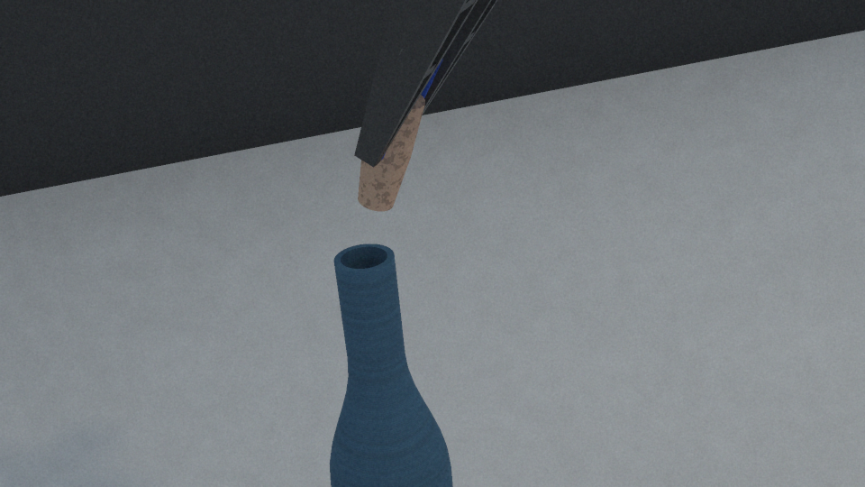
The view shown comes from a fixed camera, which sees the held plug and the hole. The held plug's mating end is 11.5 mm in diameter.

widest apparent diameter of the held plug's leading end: 36 px
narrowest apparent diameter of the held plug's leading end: 18 px
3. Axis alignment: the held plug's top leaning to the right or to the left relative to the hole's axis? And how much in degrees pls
right, 16.3°
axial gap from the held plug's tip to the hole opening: 16 mm
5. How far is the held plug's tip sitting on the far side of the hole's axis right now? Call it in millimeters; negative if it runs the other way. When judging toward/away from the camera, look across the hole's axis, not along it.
-2
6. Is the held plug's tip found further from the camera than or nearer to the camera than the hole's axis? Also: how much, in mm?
nearer, 2 mm
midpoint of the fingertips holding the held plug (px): (383, 143)
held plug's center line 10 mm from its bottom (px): (383, 165)
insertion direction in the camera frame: [0.08, 0.89, 0.45]
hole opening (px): (364, 257)
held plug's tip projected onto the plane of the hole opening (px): (382, 260)
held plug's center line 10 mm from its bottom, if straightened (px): (371, 162)
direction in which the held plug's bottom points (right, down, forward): [-0.22, 0.82, 0.53]
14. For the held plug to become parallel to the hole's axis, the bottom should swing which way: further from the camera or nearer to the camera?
nearer
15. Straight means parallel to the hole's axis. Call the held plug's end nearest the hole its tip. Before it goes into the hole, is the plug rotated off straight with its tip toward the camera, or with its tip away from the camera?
It's rotated with its tip away from the camera.
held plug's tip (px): (375, 201)
